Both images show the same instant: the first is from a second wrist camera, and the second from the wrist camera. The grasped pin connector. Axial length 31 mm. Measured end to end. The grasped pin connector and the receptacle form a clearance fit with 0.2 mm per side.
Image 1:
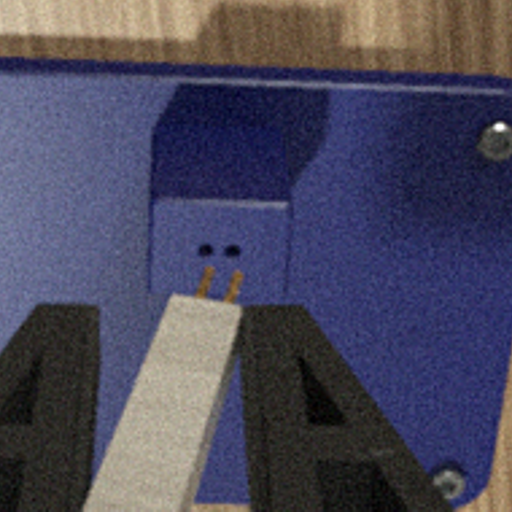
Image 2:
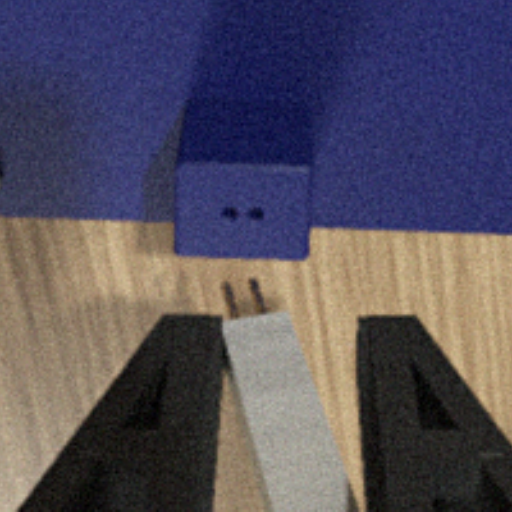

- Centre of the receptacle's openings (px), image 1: (219, 251)
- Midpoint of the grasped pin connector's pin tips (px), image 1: (223, 273)
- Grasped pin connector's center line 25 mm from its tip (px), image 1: (147, 485)
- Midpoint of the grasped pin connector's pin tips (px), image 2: (238, 284)
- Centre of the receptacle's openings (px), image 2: (242, 214)
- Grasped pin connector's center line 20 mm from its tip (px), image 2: (293, 455)
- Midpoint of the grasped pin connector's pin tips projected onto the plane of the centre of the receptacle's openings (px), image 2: (241, 239)
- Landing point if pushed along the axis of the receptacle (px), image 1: (220, 225)
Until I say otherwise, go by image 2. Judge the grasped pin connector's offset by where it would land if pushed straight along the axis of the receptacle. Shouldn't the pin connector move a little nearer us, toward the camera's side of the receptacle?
Yes
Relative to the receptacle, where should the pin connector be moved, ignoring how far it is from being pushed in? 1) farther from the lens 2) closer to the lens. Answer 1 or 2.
2
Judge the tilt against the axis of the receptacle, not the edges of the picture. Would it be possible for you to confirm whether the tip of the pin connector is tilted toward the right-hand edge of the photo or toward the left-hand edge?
It is tilted toward the left-hand edge.
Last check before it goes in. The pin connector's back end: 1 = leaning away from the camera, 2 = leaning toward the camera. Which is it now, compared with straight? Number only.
1
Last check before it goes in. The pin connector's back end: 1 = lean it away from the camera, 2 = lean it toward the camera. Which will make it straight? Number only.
2
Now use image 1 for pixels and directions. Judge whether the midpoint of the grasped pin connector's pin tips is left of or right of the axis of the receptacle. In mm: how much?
Right, 0.3 mm
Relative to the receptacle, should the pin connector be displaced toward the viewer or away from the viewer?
Away from the viewer
